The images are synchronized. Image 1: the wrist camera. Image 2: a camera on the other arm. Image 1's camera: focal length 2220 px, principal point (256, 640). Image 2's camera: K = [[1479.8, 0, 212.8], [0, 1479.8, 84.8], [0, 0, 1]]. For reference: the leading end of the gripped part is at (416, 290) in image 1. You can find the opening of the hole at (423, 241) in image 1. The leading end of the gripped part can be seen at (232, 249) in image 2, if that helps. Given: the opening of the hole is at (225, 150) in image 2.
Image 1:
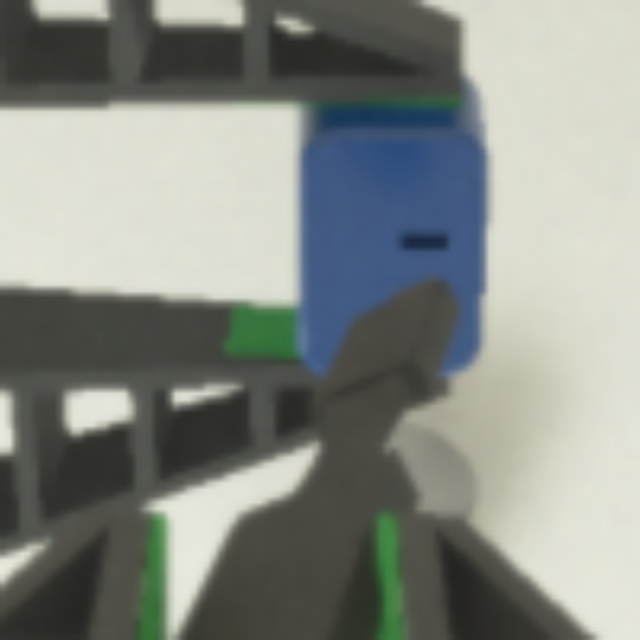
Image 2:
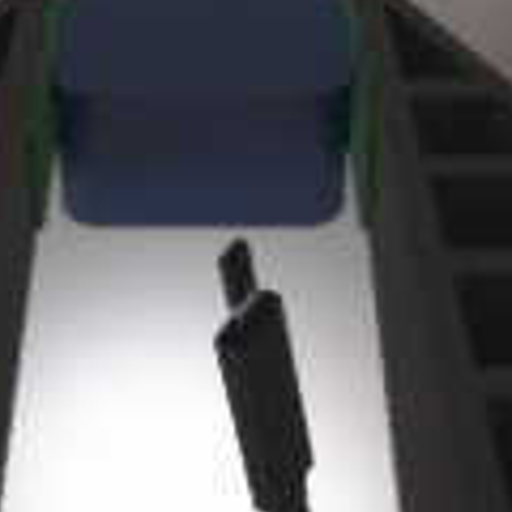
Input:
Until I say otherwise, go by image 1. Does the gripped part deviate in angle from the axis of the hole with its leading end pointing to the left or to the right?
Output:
right
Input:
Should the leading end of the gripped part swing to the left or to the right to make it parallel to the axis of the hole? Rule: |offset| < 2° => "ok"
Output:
left
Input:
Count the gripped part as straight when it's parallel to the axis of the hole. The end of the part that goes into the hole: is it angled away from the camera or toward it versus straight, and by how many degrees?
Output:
Away from the camera, 11°
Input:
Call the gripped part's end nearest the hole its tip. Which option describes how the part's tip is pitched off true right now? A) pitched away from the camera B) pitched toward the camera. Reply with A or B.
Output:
A
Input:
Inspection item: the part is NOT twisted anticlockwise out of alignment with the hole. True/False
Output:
False
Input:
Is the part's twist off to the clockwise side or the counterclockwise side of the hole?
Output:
counterclockwise
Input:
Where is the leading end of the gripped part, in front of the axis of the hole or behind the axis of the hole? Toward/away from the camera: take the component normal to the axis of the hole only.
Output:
in front
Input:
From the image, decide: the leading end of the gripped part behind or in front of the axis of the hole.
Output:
in front
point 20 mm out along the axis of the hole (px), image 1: (430, 338)
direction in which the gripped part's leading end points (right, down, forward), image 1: [0.18, -0.41, 0.89]
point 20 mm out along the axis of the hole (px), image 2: (224, 297)
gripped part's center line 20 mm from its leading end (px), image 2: (265, 400)
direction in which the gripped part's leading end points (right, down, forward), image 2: [-0.19, -0.87, -0.46]
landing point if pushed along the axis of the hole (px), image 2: (233, 156)
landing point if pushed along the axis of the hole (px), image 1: (413, 233)
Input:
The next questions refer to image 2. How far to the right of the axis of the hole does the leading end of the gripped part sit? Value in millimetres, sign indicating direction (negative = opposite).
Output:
1
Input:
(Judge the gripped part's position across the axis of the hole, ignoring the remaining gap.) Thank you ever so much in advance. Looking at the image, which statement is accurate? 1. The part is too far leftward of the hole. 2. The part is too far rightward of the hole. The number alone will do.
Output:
2
